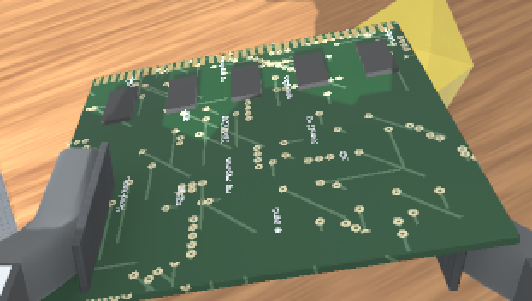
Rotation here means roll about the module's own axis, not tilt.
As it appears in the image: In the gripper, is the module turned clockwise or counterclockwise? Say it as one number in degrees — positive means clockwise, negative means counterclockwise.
-11

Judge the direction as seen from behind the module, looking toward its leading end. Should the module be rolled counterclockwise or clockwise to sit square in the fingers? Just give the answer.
clockwise

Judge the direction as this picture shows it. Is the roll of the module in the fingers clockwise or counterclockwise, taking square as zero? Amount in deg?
counterclockwise, 11°

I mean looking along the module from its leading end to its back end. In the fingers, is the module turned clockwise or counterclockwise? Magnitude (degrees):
clockwise, 11°
